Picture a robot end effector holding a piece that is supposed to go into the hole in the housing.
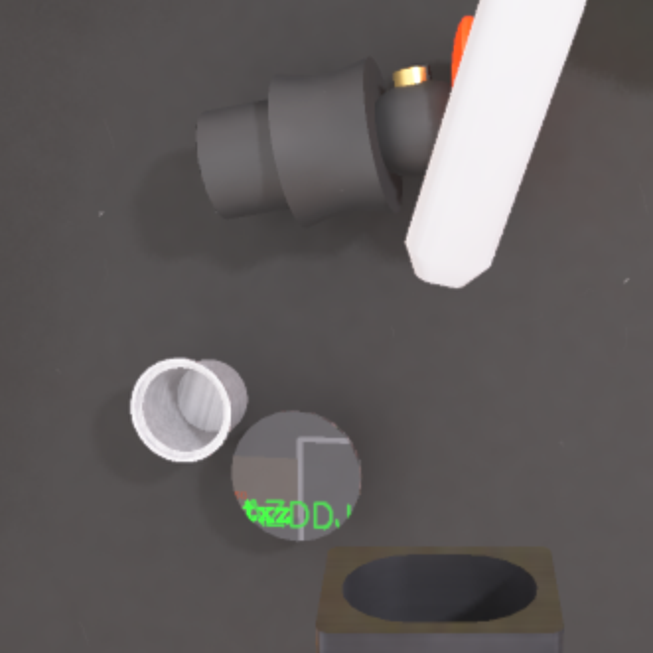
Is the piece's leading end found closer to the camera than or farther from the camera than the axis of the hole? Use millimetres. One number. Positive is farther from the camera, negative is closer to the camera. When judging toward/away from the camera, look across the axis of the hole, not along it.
61

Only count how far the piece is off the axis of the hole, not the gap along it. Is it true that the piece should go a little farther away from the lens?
No

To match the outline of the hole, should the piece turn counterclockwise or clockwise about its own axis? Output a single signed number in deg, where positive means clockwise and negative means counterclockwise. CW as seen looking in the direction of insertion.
7

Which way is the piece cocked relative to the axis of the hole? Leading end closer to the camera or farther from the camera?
Farther

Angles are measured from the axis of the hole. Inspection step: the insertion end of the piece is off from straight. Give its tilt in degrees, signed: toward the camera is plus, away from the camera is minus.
-17°

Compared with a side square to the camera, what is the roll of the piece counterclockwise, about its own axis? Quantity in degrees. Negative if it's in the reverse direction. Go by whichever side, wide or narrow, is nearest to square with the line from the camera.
14

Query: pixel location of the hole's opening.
(439, 586)

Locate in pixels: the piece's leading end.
(440, 276)

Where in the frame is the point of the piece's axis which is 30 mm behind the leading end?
(509, 71)

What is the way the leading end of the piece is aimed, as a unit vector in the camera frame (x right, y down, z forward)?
[-0.28, 0.71, 0.65]

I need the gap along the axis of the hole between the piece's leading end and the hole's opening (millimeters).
15 mm

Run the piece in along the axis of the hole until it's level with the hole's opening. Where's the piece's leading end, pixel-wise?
(440, 383)
